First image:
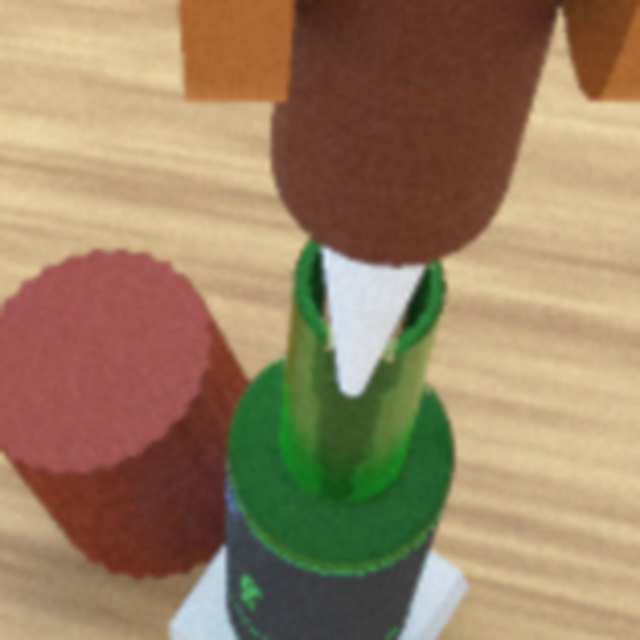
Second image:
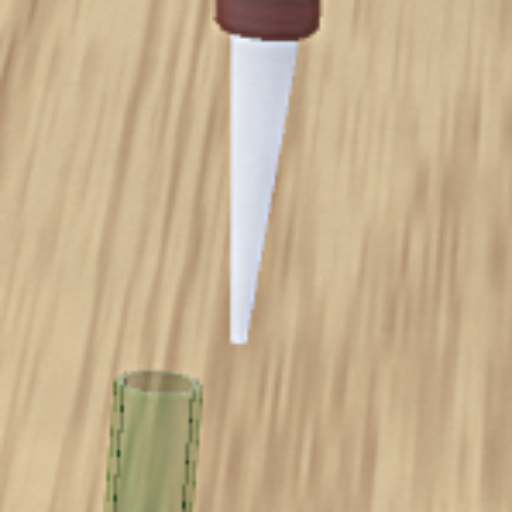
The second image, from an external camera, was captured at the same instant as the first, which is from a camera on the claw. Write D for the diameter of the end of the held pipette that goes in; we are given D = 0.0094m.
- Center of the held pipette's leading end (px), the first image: (352, 383)
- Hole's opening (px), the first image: (370, 281)
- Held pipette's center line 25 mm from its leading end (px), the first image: (370, 271)
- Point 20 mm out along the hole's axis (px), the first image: (385, 190)
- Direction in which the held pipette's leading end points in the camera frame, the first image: [0.00, 0.50, 0.87]
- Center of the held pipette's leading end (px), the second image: (239, 341)
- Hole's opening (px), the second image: (158, 382)
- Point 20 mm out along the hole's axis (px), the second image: (169, 245)
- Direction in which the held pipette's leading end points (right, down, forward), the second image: [-0.08, 0.96, 0.27]
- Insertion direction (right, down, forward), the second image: [-0.08, 0.96, 0.27]
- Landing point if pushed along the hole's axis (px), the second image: (235, 387)
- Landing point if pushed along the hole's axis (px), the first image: (347, 408)

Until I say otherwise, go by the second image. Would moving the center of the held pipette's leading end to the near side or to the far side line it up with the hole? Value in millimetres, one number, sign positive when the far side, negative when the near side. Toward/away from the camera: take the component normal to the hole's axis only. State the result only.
-0.9

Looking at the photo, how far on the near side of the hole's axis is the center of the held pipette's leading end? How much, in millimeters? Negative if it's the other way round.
-0.9

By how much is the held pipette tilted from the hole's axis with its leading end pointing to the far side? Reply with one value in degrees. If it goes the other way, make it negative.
0
